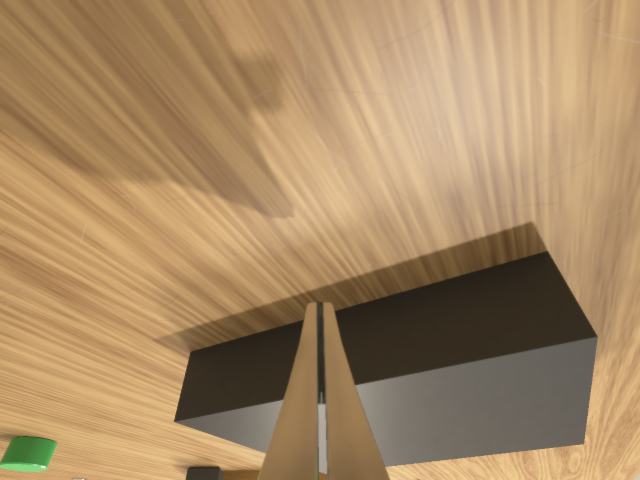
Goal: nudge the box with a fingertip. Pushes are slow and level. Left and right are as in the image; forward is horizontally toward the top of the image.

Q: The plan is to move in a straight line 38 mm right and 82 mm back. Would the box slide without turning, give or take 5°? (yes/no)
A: yes

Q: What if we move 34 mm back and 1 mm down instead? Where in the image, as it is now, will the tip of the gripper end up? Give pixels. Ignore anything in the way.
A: [319, 346]

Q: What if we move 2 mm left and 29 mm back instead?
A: [314, 343]
